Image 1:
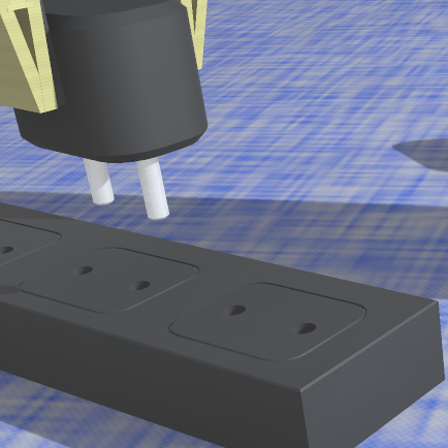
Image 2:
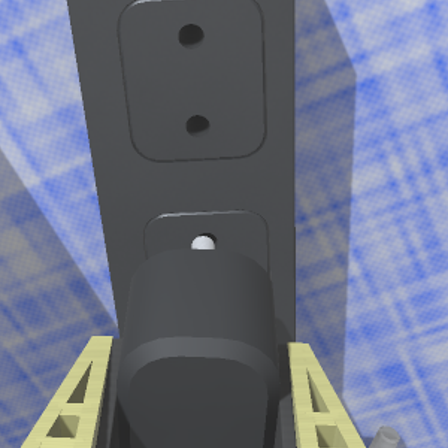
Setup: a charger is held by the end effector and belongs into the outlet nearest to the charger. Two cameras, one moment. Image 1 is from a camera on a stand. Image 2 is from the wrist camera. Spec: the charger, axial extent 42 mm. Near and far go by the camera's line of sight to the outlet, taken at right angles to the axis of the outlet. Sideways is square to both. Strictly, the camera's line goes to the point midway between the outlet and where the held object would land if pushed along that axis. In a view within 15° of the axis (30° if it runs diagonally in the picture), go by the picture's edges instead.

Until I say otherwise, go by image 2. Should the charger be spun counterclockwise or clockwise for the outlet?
Counterclockwise
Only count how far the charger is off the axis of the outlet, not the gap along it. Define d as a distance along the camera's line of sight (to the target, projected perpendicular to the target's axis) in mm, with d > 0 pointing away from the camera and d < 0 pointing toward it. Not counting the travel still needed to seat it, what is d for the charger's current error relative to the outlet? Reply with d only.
-11.7
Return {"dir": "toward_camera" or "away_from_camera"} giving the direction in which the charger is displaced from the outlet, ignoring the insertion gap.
{"dir": "toward_camera"}
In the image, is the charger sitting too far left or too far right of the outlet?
Left
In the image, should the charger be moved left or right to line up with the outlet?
Right
